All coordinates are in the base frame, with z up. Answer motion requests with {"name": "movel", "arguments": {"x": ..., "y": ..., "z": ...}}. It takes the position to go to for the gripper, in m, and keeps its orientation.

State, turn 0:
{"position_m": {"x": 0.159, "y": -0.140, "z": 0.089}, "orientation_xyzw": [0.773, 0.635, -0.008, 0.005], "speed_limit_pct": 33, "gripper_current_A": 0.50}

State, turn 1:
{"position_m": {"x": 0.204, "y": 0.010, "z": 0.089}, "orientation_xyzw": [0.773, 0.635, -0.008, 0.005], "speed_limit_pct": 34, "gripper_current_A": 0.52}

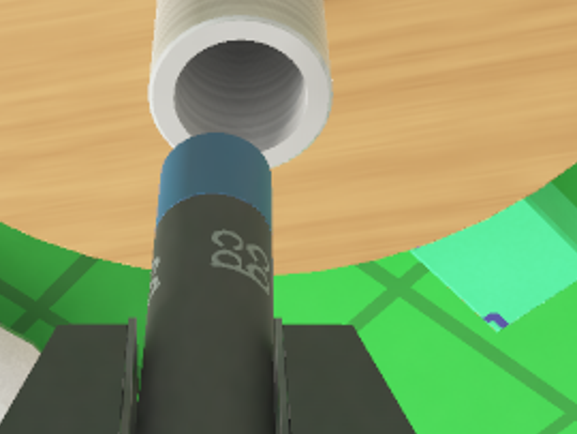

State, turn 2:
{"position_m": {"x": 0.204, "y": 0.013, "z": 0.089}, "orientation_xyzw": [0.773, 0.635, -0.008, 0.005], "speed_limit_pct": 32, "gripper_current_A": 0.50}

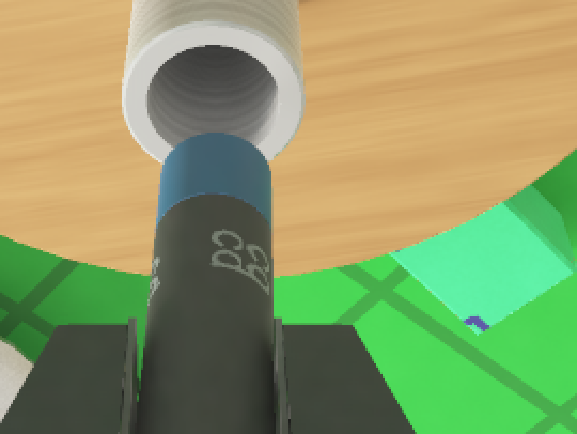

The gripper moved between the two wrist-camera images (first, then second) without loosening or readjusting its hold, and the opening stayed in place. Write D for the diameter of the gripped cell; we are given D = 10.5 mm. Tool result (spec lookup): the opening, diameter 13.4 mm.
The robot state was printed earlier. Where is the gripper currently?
{"x": 0.204, "y": 0.013, "z": 0.089}
